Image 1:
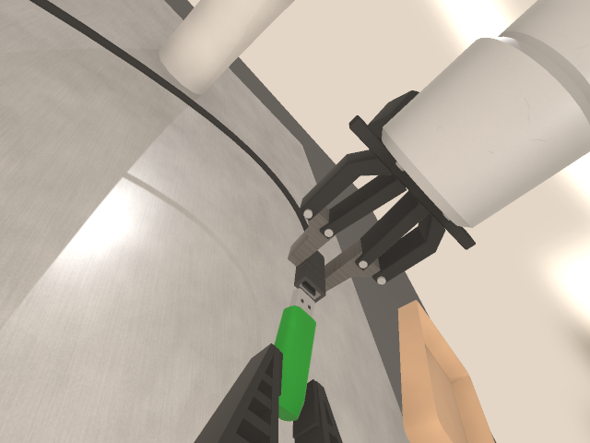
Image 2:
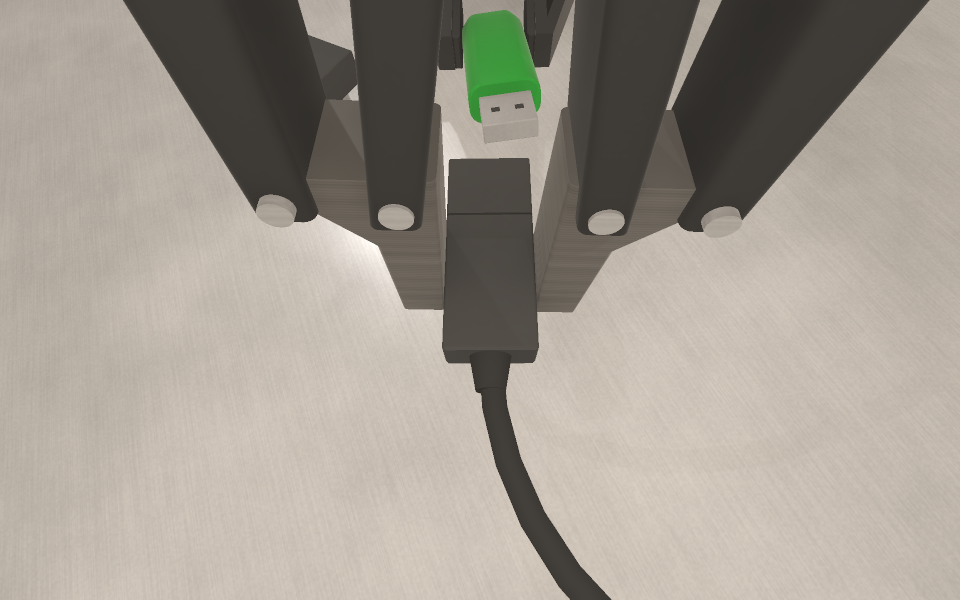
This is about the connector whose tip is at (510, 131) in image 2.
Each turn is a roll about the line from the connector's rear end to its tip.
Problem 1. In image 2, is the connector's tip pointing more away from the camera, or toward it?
Toward
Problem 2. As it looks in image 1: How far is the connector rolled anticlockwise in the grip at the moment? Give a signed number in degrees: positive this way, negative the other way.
-4
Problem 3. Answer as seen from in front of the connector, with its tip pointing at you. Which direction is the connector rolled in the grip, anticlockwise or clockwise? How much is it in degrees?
Anticlockwise, 4°
